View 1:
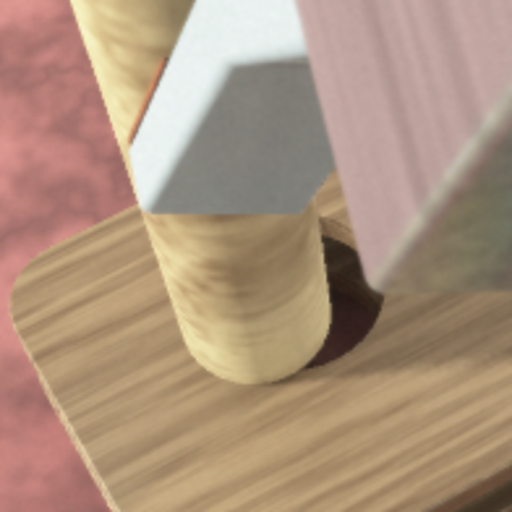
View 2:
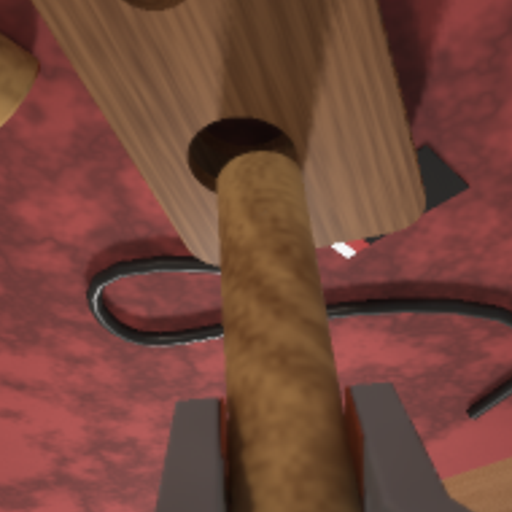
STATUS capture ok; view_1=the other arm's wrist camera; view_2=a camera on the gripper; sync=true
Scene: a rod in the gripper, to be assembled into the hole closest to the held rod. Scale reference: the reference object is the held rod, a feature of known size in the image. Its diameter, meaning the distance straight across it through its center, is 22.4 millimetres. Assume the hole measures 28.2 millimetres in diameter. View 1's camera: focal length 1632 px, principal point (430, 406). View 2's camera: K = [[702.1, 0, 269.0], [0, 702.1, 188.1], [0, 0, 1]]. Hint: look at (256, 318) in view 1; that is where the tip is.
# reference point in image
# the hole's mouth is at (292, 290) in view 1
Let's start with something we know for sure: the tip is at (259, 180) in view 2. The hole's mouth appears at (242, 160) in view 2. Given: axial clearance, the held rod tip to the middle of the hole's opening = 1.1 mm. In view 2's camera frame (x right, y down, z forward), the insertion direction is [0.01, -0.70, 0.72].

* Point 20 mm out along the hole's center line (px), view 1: (279, 215)
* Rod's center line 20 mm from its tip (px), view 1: (242, 257)
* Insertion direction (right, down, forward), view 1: [0.02, 0.46, 0.89]
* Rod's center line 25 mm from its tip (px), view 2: (267, 254)
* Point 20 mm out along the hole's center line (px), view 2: (239, 217)
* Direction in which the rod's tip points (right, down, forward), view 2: [-0.09, -0.70, 0.71]
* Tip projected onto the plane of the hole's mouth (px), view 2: (259, 177)
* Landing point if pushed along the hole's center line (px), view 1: (257, 322)

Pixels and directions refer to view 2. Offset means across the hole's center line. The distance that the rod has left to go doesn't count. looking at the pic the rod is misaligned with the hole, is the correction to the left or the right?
to the left

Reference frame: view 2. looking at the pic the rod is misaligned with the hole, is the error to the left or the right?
to the right

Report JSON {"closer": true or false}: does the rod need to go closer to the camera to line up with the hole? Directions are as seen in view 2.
{"closer": true}

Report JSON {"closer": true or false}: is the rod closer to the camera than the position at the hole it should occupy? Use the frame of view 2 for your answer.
{"closer": false}

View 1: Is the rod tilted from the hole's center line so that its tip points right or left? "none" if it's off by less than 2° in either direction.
none
